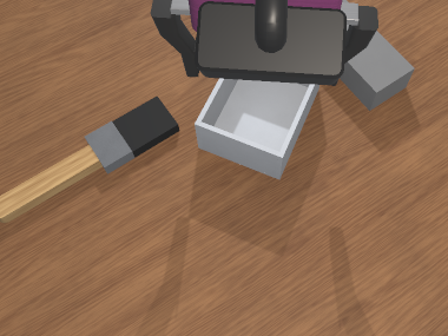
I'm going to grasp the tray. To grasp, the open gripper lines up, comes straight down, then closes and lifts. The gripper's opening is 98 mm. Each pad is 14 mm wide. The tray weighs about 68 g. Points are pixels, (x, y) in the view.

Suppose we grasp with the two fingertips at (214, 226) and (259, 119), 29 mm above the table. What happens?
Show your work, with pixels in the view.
Way in: clear.
The fingers overlap it by 14 mm from their tips.
Width at the pads: 3 mm
Once gripped, the pads press on it head-on.
Weight: about 68 g
Center of mass: (261, 108), 47 mm horizontally from the middle of where it's gripped
The pads can hold that.
Answer: It's held firmly, and lifts cleanly.
